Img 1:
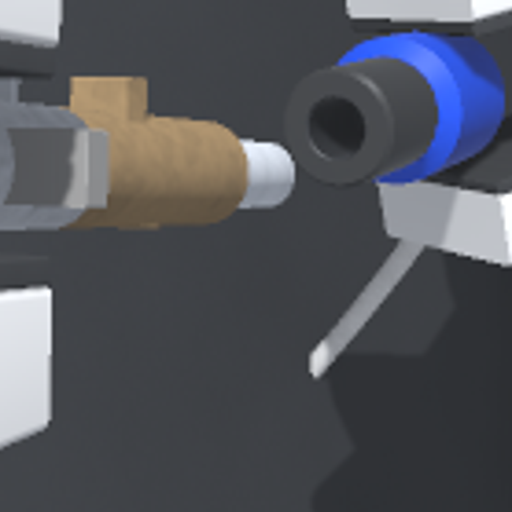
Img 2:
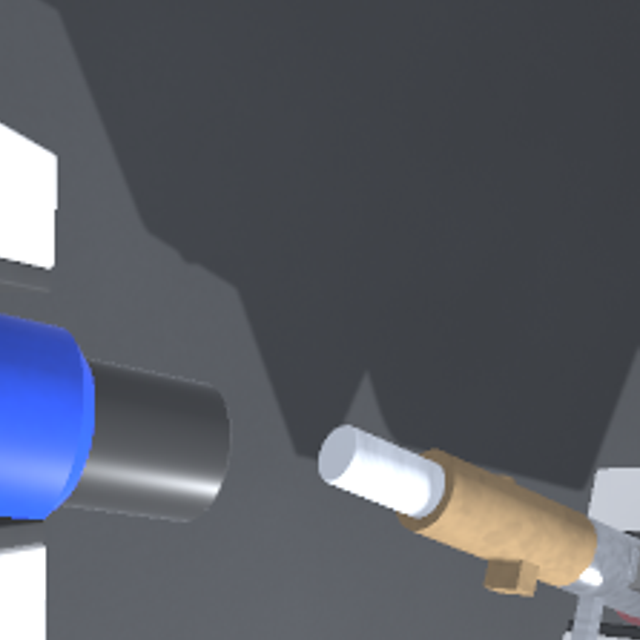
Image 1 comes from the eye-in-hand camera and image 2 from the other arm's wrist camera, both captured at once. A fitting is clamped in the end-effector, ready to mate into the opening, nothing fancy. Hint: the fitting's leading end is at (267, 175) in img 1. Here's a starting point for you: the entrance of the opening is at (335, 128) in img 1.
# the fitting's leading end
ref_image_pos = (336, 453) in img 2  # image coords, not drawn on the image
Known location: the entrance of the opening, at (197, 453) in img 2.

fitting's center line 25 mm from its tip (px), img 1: (51, 167)
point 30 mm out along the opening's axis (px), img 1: (118, 196)
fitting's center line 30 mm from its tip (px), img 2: (601, 563)
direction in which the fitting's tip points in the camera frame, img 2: [-0.79, -0.31, -0.52]
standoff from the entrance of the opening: 11.5 mm
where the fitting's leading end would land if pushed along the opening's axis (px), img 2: (200, 427)
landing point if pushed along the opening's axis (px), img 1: (336, 151)
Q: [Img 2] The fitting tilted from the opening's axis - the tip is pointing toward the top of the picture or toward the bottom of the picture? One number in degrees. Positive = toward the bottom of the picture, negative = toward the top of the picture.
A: -10
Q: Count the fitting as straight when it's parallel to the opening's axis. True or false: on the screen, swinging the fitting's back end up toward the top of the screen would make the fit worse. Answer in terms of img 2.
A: False
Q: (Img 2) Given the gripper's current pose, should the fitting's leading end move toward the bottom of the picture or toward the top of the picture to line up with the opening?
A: down
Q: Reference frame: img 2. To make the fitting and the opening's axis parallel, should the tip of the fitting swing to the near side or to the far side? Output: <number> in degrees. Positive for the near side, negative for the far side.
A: 1
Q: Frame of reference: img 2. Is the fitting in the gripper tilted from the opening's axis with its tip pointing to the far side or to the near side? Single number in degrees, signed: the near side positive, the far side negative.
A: -1
